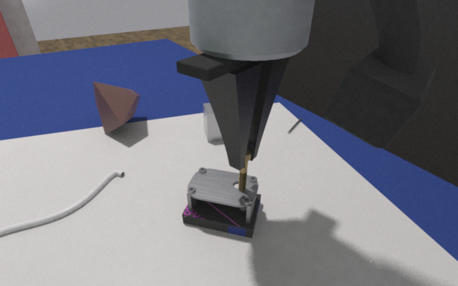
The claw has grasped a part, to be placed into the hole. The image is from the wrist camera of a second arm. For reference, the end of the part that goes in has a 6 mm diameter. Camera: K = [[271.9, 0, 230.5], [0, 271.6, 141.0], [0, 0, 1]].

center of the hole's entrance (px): (238, 184)
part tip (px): (241, 188)
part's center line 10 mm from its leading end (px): (242, 178)
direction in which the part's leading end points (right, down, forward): [-0.04, 0.86, 0.51]
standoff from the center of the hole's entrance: 0 mm
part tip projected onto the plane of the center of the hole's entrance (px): (241, 189)
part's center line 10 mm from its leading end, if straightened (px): (242, 179)
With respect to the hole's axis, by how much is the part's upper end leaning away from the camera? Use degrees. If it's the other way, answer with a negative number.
2
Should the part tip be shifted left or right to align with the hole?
left
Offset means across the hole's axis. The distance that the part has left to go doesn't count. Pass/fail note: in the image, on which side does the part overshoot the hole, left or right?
Right
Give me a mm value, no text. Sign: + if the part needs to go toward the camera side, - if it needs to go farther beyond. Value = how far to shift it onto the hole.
-5
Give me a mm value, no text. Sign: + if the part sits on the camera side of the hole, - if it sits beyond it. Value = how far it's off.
5
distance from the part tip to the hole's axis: 6 mm
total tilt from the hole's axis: 3°
